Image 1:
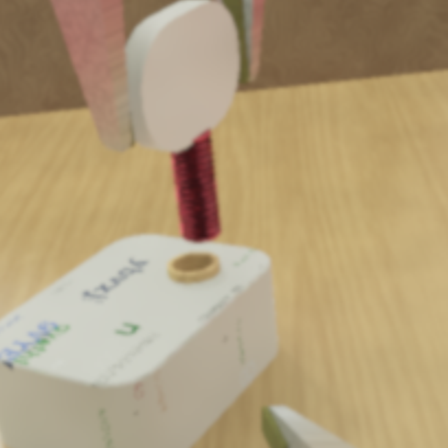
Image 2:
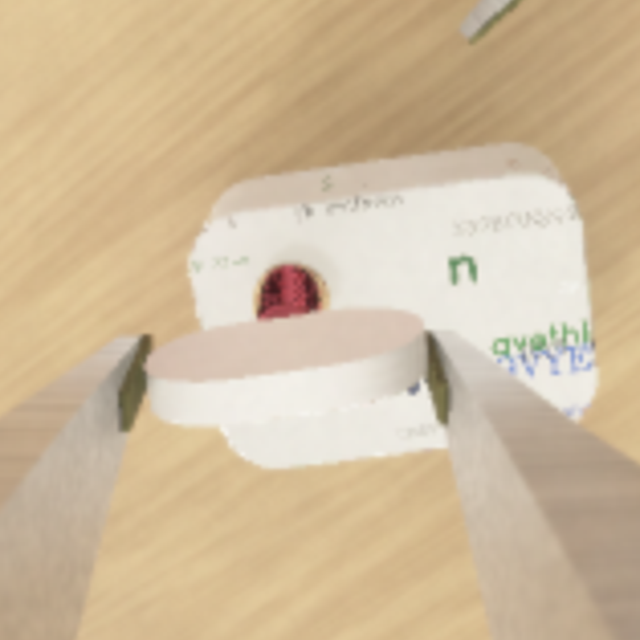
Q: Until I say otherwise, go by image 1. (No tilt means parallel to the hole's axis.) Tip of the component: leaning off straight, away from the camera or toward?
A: Away
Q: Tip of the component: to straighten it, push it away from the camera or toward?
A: Toward
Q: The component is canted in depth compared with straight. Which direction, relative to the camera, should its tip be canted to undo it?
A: Toward the camera
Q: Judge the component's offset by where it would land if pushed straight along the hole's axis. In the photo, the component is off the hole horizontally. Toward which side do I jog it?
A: The left side
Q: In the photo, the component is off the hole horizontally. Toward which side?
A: The right side
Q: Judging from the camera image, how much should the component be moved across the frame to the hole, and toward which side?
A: 3.0 mm toward the left
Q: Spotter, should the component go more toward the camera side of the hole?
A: No
